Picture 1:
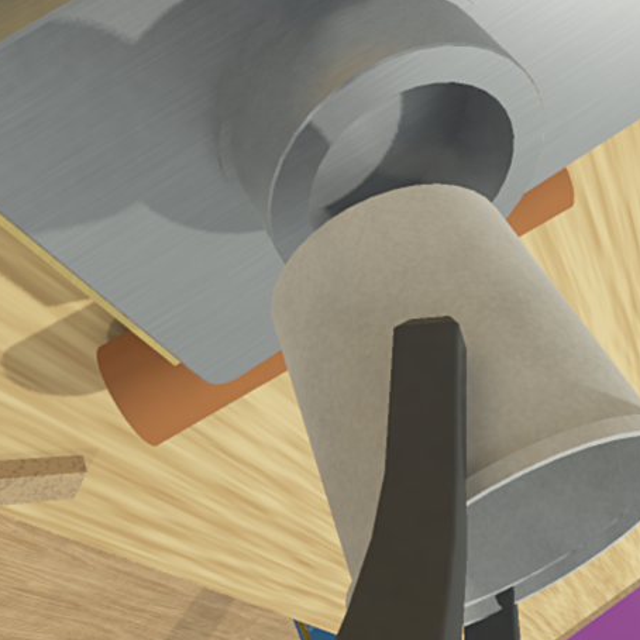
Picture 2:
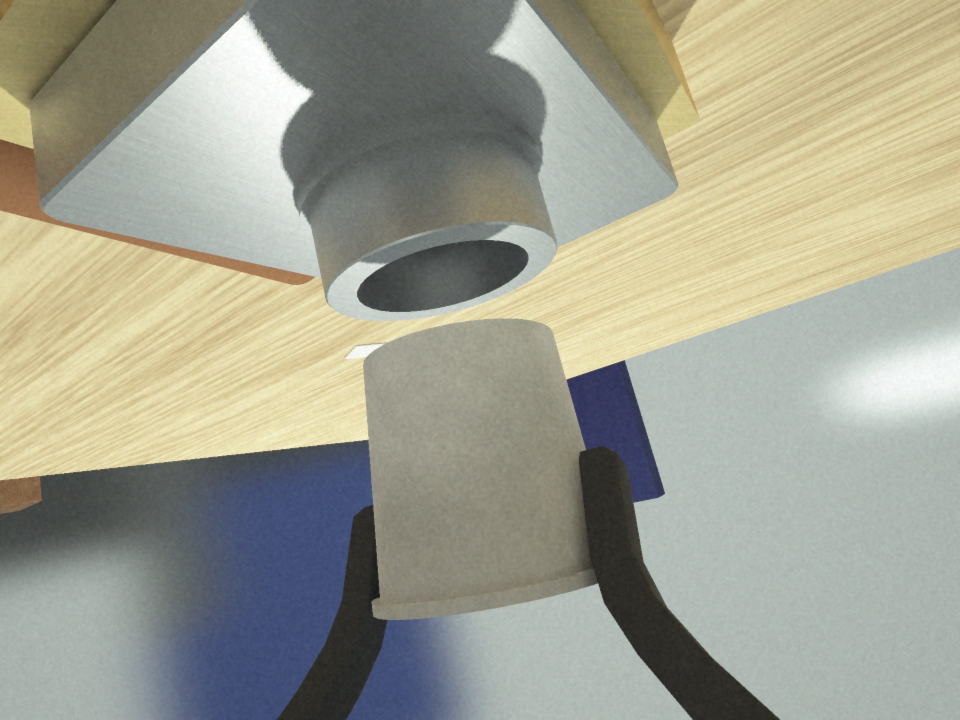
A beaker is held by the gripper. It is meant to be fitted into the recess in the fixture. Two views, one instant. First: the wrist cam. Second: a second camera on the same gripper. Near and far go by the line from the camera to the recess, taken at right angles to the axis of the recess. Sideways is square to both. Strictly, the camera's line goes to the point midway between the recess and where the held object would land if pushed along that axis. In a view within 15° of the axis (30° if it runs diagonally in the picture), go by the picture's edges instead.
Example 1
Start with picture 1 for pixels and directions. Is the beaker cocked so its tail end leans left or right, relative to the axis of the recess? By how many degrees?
Left, 5 deg
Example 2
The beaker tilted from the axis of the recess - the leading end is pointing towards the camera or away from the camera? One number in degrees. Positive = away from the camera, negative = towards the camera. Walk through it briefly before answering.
Leading end at (393, 278)
30 mm back along its center line: (479, 445)
If it were straight, that would be at (494, 433)
The difference has a component of 2.0 px away from the camera
At about 3.37 px/mm, that's 2.0 / 3.37 = 0.6 mm
Its tail end leans asin(0.6 / 30) = 1° that way, so its leading end points towards the camera
Final answer: -1
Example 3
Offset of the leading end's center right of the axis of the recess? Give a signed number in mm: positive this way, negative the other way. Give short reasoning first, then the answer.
Leading end at (393, 278), recess at (416, 181)
Gap along the axis ≈ 20.6 mm
Pushed straight in, it lands at (339, 196)
Its miss has a component of 71.2 px left
Scale that way ≈ 5.9 px/mm
Offset = 71.2 / 5.9 = 12.1 mm
Final answer: -12.1
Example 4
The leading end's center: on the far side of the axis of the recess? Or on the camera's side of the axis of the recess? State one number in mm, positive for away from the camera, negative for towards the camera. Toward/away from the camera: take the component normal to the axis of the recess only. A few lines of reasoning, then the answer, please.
Picture 1: leading end at (393, 278), recess at (416, 181)
Picture 2: leading end at (459, 353), recess at (444, 280)
Let g be the gap along the axis, d the offset away from picture 1's camera, and s the offset to the right in picture 1
s ≈ -12.1 mm
In picture 1 it looks 9.5 mm out along the axis: 0.74 g + 0.67 d + 0.04 s = 9.5
In picture 2 it looks -0.6 mm across the axis (right is positive): -0.82 d + 0.58 s = -0.6
Solving: g = 20.6 mm, d = -7.8 mm
Final answer: -7.8
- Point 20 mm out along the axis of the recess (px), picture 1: (473, 256)
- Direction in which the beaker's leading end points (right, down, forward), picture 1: [-0.42, -0.69, 0.58]
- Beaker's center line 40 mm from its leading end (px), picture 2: (496, 564)
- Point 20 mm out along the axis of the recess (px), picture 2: (464, 363)
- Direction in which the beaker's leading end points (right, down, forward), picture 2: [-0.17, -0.95, 0.26]
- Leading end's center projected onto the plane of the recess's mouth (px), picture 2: (435, 257)
